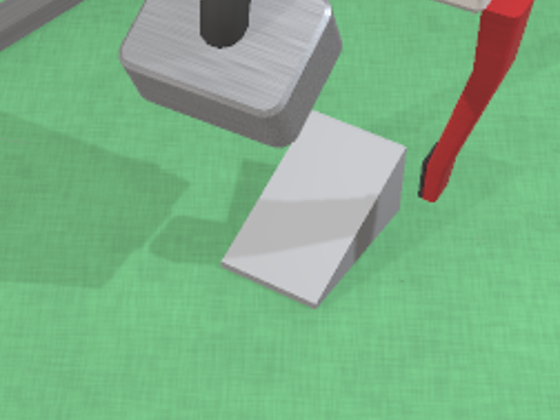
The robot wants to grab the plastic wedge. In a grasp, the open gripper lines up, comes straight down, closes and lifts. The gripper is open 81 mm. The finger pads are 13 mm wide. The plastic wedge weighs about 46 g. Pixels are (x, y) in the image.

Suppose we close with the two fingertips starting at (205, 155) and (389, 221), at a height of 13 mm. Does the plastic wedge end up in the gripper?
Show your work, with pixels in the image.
Way in: clear.
The fingers overlap it by 13 mm from their tips.
Width at the pads: 41 mm
Once gripped, the pads press on it head-on.
Weight: about 46 g
Center of mass: (325, 203), 1 mm horizontally from the middle of where it's gripped
The pads can hold that.
Answer: Yes.
